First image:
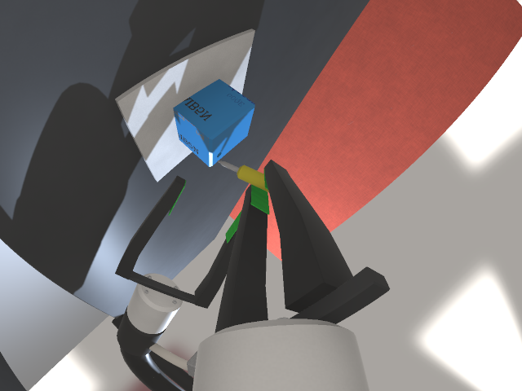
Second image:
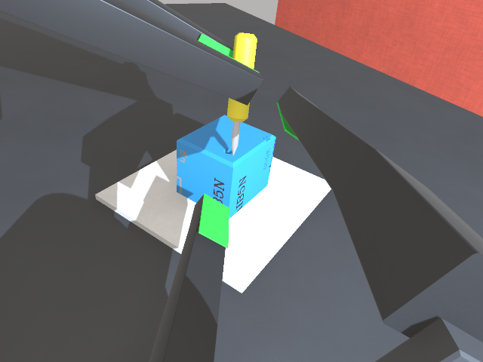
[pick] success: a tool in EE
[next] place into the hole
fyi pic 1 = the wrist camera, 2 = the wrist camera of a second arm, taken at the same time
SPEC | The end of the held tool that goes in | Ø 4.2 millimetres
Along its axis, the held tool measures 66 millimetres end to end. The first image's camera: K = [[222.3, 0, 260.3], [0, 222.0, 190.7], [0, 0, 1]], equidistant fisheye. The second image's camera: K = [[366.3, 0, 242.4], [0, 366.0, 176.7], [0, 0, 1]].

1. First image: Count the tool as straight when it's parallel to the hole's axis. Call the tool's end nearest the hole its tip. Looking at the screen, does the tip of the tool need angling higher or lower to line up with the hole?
Higher
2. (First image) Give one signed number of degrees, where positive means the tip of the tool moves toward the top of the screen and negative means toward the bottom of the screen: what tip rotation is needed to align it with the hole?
15.7
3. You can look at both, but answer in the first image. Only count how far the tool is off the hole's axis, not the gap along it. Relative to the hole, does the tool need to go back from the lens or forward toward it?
Forward toward the lens, 4.2 mm.
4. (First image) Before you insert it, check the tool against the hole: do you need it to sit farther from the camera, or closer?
Closer
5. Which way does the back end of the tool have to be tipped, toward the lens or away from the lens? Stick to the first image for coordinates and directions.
Away from the lens
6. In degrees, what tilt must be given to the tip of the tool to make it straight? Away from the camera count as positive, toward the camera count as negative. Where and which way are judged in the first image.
-2.6°
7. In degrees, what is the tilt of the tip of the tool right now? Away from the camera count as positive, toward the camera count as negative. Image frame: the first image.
+2.6°
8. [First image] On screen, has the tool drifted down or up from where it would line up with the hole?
Down
